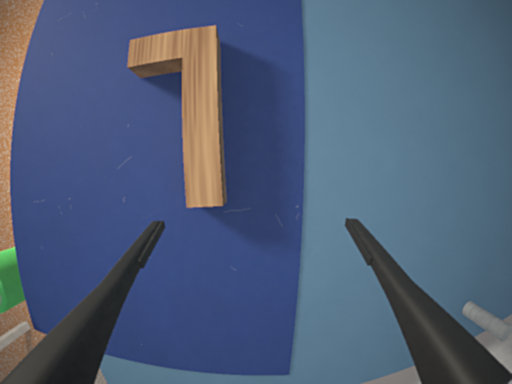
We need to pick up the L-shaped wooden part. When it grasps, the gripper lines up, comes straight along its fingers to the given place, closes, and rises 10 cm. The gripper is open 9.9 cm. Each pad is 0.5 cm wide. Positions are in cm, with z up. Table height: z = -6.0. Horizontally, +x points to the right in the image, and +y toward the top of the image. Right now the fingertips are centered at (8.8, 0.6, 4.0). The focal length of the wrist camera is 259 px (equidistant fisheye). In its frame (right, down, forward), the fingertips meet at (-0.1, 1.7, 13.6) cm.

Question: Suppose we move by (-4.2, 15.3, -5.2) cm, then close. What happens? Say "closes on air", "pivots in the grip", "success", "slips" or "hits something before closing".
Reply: closes on air
